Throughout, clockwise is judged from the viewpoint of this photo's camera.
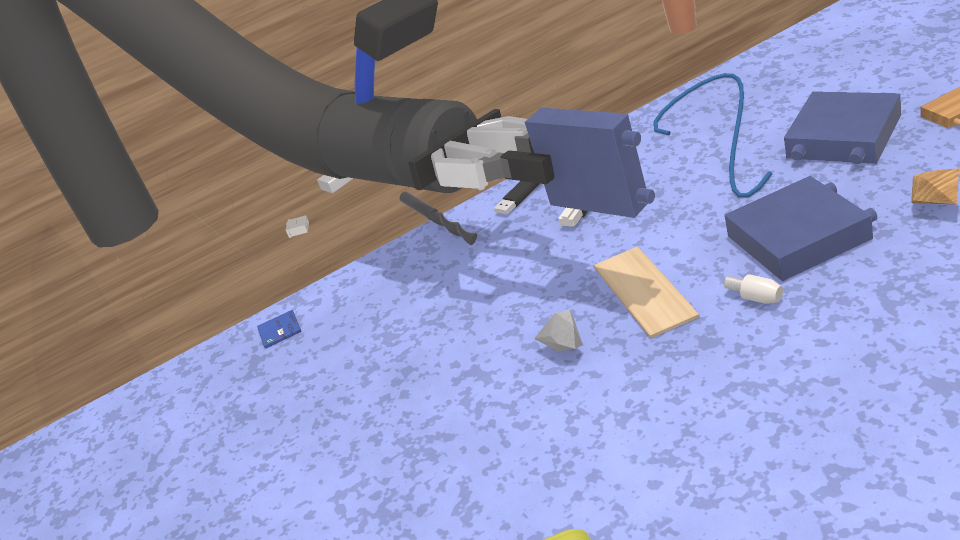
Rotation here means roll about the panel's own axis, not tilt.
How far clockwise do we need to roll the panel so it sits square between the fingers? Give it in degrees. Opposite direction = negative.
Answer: 8
